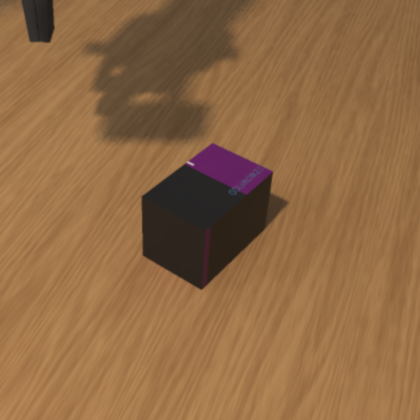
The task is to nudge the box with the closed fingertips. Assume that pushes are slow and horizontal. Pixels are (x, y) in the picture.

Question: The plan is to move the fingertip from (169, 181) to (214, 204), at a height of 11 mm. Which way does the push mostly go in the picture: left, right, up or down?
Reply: right

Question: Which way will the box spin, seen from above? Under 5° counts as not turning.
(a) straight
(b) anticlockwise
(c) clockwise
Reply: c
